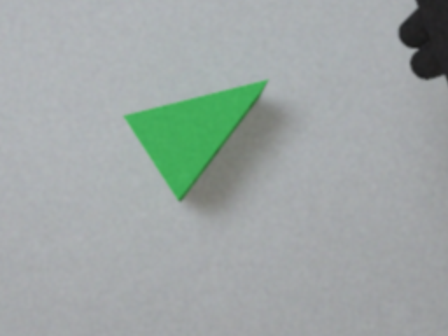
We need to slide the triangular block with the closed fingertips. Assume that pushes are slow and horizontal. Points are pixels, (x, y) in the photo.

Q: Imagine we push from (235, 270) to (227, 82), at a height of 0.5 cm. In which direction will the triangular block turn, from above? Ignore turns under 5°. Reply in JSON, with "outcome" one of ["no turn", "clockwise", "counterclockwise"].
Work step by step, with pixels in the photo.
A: In the photo, it goes mostly up.
The center of mass is at (190, 137). Projected to the push's height, it's at (191, 141).
The push's line passes right of the center of mass.
Pushing up, right of the center of mass, turns it counterclockwise.
Answer: {"outcome": "counterclockwise"}
